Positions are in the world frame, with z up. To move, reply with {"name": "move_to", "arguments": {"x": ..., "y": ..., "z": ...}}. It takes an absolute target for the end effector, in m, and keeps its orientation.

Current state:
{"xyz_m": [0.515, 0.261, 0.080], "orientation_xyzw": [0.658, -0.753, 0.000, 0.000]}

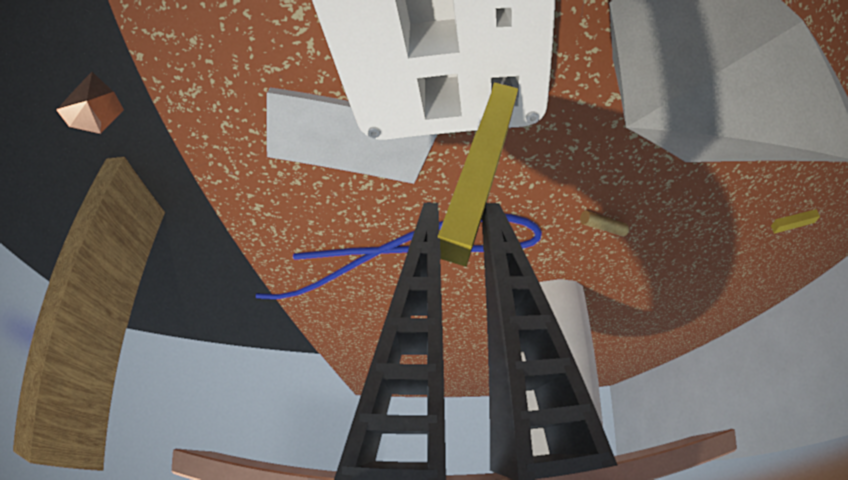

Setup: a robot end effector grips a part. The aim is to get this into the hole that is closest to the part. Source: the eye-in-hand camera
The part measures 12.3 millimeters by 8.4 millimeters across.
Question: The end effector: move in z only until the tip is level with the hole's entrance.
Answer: {"name": "move_to", "arguments": {"x": 0.515, "y": 0.261, "z": 0.077}}
